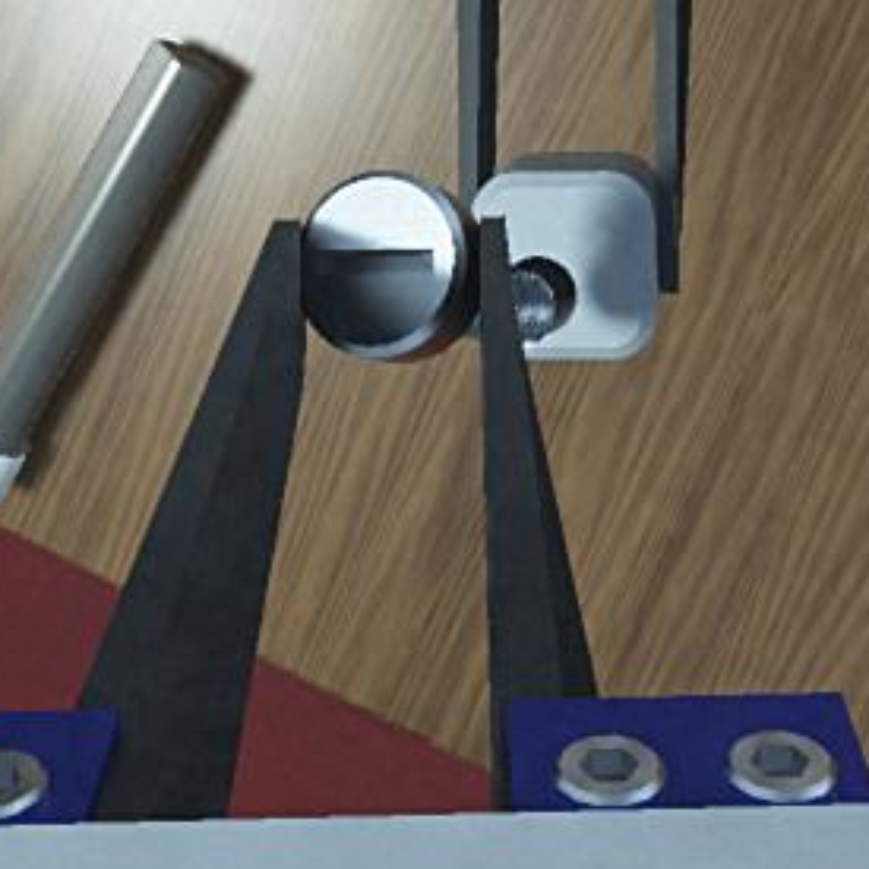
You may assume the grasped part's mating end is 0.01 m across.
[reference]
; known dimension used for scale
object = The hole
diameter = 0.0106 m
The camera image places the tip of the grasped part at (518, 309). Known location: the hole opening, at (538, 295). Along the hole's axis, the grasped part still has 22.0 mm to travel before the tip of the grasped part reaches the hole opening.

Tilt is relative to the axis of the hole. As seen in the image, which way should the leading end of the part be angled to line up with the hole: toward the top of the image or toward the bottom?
top
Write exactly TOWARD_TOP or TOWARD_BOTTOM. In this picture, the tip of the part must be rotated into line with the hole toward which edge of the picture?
TOWARD_TOP
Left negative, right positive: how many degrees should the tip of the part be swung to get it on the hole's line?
-12°
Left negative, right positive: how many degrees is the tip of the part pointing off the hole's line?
12°
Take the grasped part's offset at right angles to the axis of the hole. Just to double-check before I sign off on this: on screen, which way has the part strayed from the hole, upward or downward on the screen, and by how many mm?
Upward, 2.1 mm
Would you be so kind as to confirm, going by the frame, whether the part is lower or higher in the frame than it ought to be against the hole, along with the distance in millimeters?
Higher, 2.1 mm
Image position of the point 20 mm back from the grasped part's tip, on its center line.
(463, 290)
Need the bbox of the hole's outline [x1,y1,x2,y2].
[499, 256, 576, 334]
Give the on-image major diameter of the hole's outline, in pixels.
79
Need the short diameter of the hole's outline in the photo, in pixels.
77
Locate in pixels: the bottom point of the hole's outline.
(538, 335)
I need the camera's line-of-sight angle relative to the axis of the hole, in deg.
12
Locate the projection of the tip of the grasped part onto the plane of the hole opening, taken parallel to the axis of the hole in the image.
(537, 279)
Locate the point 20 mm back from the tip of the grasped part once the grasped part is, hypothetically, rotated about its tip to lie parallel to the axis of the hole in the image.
(498, 342)
